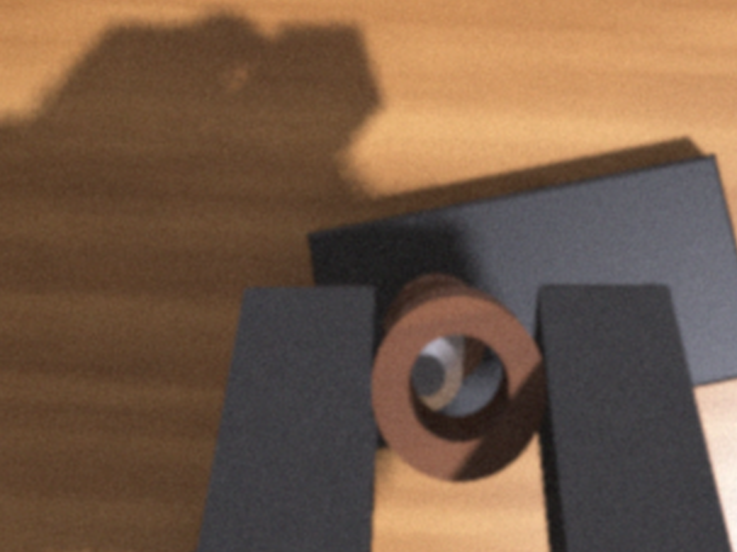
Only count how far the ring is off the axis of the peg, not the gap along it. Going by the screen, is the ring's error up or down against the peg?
The error is up on the screen.
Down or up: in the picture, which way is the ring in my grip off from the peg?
up
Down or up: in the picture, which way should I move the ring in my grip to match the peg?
down
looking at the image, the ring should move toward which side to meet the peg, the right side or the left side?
the left side
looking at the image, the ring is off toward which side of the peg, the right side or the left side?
the right side
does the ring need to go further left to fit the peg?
yes
